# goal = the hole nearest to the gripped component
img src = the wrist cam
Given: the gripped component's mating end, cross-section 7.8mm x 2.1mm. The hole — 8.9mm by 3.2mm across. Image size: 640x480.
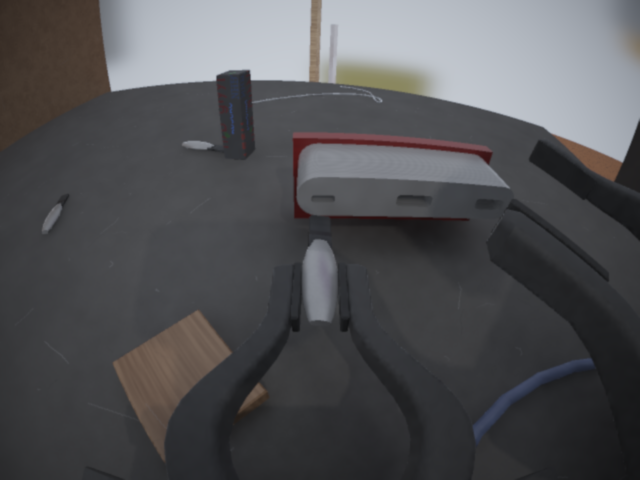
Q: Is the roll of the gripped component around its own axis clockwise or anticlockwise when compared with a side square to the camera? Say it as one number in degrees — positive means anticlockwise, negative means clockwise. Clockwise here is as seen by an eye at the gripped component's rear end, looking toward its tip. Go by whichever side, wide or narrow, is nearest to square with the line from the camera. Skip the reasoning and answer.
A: -9
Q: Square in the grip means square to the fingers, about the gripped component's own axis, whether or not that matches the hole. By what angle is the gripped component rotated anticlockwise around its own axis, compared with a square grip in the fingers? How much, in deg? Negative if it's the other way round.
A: -9
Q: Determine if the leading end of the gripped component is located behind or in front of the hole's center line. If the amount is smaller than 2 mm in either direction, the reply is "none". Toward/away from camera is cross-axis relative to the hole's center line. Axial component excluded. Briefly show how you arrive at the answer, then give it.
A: Tip at (320, 217), hole at (323, 198)
Gap along the axis ≈ 5.7 mm
Pushed straight in, it lands at (319, 208)
Its miss has a component of 9.7 px away from the viewer
Scale that way ≈ 2.15 px/mm
Offset = 9.7 / 2.15 = 4.5 mm
=> behind
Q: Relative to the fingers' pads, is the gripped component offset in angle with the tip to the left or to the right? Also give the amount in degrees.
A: 0°
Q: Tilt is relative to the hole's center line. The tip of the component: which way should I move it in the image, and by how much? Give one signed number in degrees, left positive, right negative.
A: 2°
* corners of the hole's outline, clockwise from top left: (311, 195), (335, 195), (334, 202), (311, 202)
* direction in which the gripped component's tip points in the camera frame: [0.00, -0.65, 0.76]
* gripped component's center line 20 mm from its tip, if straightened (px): (322, 254)
